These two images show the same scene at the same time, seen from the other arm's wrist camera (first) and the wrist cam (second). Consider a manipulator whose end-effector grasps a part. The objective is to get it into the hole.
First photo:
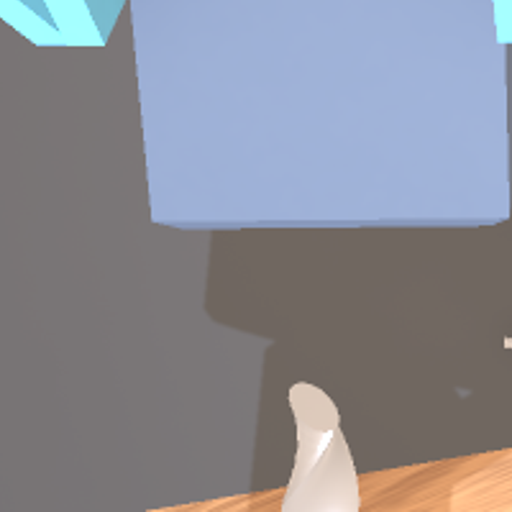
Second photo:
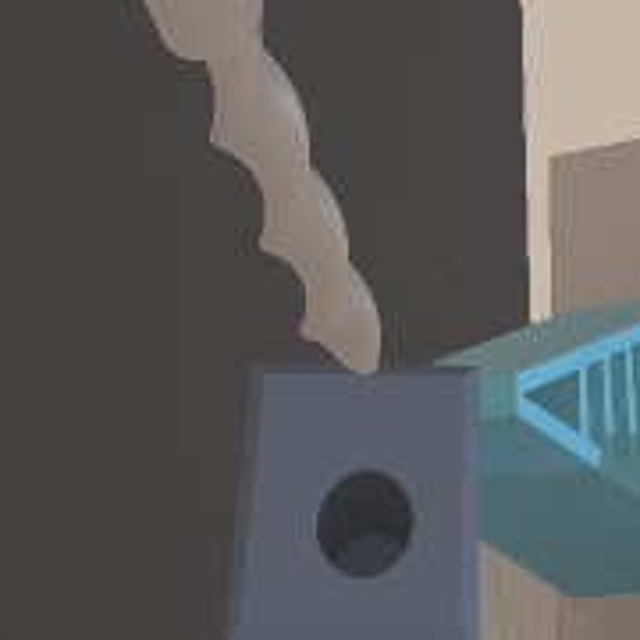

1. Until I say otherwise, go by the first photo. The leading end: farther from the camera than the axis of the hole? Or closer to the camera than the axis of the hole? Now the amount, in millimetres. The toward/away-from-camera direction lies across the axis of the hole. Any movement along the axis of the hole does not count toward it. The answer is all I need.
Farther, 1.8 mm
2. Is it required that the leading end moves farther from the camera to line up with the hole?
No
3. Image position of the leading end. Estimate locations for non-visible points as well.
(313, 406)
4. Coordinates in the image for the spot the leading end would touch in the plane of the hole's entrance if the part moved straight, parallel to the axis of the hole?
(296, 159)
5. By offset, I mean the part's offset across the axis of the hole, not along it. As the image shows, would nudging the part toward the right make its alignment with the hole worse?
No
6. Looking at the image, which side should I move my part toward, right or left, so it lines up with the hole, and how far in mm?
Right, 5.1 mm
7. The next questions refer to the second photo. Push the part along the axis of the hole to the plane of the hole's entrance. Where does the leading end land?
(362, 430)
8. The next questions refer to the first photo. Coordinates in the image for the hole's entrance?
(395, 162)
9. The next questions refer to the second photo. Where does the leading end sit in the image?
(349, 345)
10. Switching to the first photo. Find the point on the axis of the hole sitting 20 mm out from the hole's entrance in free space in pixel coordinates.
(410, 480)
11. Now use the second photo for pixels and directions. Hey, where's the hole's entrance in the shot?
(363, 521)
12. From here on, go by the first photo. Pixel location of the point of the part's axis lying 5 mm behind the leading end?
(318, 474)
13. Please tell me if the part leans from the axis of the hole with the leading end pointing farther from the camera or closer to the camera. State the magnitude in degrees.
Closer, 7°
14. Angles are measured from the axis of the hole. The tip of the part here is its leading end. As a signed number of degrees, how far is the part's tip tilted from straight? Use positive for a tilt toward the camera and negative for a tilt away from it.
+7°
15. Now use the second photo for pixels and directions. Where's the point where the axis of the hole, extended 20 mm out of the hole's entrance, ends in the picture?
(345, 417)
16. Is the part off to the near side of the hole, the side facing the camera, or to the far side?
far
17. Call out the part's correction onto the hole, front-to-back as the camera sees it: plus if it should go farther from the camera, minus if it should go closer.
-5.4 mm
